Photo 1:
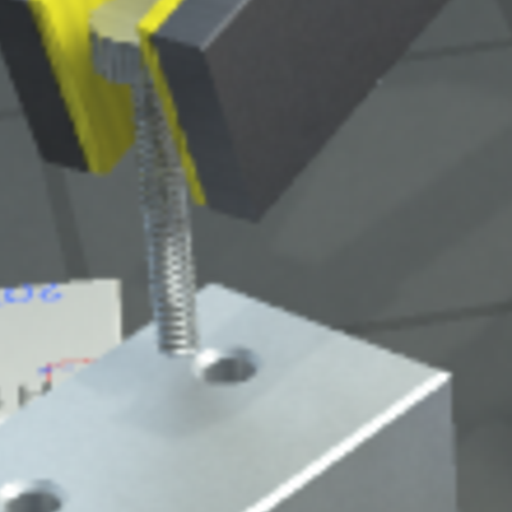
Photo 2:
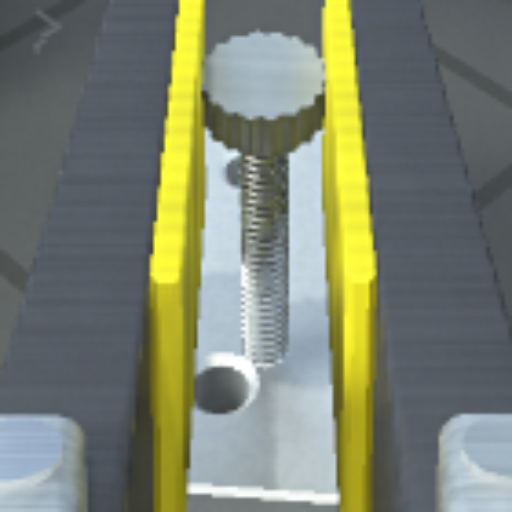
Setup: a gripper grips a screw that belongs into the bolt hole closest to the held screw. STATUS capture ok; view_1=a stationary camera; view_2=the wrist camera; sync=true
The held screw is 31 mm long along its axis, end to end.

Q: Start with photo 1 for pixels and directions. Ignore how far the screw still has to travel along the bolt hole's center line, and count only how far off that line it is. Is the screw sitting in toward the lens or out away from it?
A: out
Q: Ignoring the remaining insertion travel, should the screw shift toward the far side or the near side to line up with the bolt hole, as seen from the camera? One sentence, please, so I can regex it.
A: It should shift toward the near side.
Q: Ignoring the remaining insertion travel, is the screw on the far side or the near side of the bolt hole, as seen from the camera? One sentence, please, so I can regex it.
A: It is on the far side.
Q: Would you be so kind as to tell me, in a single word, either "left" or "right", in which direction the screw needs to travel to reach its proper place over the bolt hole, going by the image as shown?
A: right
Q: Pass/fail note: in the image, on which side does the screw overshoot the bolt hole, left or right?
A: Left
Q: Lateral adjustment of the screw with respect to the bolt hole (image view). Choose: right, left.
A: Right
